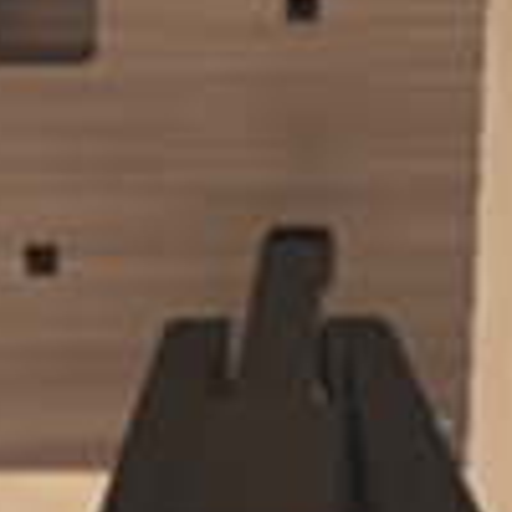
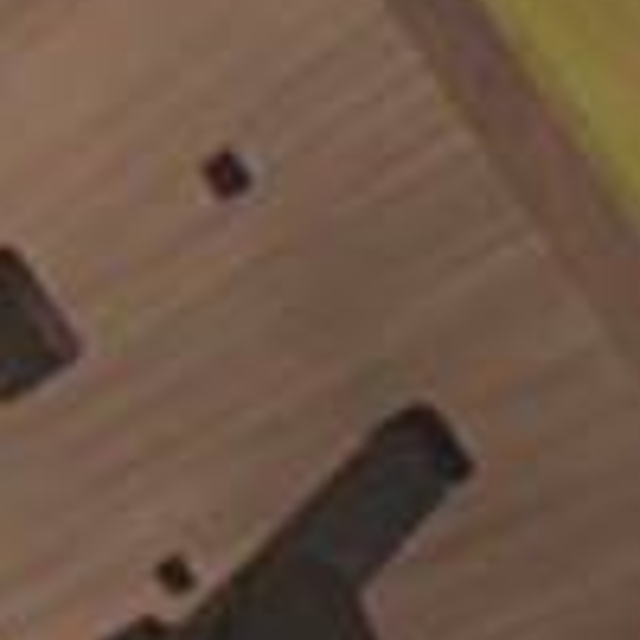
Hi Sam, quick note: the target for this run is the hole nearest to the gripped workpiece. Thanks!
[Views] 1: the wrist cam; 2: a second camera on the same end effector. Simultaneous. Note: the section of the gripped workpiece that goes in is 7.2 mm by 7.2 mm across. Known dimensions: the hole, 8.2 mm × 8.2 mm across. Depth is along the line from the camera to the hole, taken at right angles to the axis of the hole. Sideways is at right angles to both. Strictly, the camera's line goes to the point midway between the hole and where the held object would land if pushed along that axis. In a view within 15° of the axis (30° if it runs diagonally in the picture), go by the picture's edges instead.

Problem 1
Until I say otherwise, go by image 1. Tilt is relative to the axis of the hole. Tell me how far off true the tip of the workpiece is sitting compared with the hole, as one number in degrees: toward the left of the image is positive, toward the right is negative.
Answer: -5°
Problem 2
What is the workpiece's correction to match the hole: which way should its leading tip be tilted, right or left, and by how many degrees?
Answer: Left, 5 degrees
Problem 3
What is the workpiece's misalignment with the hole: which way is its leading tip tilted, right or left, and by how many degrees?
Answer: Right, 5 degrees
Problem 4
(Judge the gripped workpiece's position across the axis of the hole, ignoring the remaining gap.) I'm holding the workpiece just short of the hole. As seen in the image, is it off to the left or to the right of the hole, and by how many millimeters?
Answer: To the left, 1.3 mm
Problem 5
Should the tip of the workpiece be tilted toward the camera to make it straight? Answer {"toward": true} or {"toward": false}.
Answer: {"toward": true}
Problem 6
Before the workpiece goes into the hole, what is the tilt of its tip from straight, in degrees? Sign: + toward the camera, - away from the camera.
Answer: -4°
